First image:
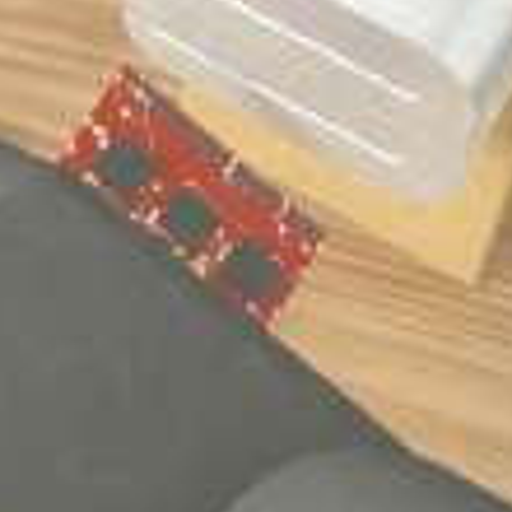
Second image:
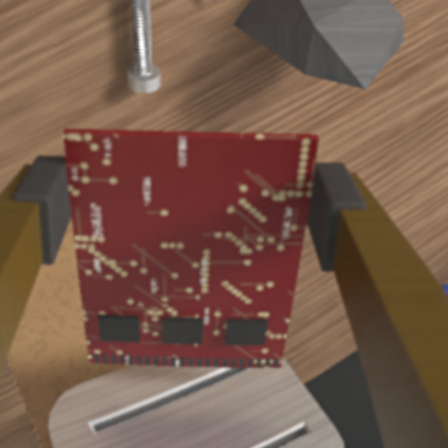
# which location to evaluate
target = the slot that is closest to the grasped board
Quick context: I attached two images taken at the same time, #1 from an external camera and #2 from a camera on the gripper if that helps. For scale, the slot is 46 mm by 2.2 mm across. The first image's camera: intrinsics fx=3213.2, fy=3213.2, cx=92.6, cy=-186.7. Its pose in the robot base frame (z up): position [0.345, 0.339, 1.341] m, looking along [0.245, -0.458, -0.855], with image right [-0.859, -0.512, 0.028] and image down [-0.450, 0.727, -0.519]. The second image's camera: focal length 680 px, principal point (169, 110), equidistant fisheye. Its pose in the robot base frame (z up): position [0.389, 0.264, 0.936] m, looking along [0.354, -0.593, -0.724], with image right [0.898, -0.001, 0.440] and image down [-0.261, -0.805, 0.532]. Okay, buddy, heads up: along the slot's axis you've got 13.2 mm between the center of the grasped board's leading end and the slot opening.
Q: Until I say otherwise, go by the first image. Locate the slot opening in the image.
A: (274, 93)
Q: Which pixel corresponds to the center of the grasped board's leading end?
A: (227, 150)
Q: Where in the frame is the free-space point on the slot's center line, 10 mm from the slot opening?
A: (244, 139)
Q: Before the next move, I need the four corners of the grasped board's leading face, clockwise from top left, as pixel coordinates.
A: (125, 65), (129, 64), (328, 233), (324, 234)
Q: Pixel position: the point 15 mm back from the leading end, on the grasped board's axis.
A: (178, 222)
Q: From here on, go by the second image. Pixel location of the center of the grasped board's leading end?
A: (184, 364)
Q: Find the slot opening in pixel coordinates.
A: (178, 393)
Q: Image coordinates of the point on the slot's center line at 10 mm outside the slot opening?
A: (178, 373)
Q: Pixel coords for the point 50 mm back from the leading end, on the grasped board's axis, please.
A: (189, 200)
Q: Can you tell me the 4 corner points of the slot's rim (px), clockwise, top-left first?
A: (92, 423), (255, 356), (259, 362), (95, 430)
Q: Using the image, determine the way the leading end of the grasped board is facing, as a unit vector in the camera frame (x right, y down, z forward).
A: [0.00, 0.86, 0.51]
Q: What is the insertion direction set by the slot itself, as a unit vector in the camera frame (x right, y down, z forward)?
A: [0.00, 0.81, 0.59]
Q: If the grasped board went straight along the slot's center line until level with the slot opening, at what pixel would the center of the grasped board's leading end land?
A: (184, 392)
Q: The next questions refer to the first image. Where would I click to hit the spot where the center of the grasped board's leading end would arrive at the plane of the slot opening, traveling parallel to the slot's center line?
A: (266, 88)
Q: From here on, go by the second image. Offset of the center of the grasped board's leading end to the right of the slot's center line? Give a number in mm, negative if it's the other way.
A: 1.4
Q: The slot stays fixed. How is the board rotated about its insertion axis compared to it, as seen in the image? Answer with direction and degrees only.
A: clockwise 28 degrees
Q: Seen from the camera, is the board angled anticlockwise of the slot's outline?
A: No
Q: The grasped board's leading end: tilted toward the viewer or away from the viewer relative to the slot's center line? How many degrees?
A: Toward, 6°
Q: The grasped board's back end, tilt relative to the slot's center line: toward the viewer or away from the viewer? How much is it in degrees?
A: Away, 6°
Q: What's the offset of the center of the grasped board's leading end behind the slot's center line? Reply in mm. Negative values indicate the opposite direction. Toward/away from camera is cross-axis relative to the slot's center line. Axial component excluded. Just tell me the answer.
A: 0.4
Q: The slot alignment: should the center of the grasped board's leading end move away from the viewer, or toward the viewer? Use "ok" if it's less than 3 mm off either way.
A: ok
